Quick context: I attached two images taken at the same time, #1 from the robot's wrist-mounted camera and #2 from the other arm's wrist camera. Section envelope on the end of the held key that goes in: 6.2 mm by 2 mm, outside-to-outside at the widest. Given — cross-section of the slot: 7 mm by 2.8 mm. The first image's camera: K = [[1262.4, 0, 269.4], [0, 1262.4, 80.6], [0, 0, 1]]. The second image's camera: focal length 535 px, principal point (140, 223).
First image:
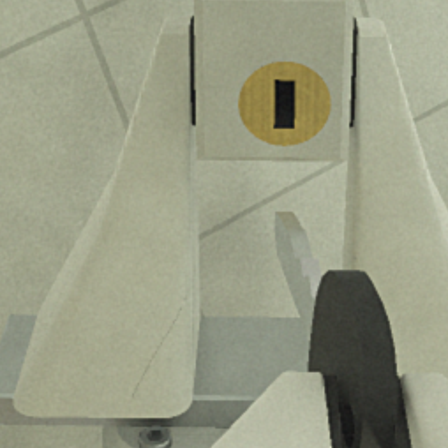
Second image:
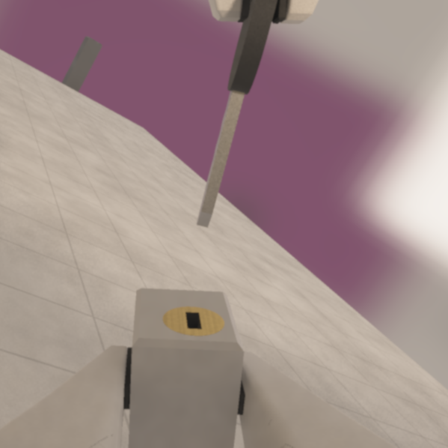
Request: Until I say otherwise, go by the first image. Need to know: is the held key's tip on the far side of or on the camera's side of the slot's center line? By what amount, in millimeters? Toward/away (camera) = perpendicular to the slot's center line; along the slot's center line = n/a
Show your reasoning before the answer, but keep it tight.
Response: The first image: leading end at (283, 218), slot at (284, 104)
The second image: leading end at (202, 224), slot at (193, 320)
Let g be the gap along the axis, d the offset away from the first image's camera, and s the offset to the right in the first image
s ≈ -0.3 mm
In the first image it looks 13.4 mm out along the axis: 0.42 g + 0.91 d = 13.4
In the second image it looks 16.8 mm out along the axis: 0.89 g - 0.45 d + 0.06 s = 16.8
Solving: g = 21.4 mm, d = 4.9 mm
Final answer: Far side, 4.9 mm

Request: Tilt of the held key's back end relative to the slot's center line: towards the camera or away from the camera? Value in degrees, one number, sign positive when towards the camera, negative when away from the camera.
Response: 1

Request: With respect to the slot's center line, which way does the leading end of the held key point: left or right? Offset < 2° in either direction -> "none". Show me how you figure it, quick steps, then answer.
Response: Leading end at (283, 218)
30 mm back along its center line: (340, 364)
If it were straight, that would be at (284, 374)
The difference has a component of 56.4 px right
At about 10.44 px/mm, that's 56.4 / 10.44 = 5.4 mm
Its back end leans asin(5.4 / 30) = 10° that way, so its leading end points left
Final answer: Left

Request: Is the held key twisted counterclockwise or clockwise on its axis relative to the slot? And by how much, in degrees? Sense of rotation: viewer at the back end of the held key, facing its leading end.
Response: Clockwise, 5°
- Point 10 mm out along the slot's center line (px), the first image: (285, 137)
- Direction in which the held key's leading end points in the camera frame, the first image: [-0.17, -0.37, 0.91]
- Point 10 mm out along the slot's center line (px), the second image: (196, 273)
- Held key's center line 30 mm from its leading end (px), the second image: (247, 51)
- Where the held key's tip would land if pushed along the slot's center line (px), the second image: (194, 332)
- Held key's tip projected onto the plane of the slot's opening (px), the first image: (282, 138)
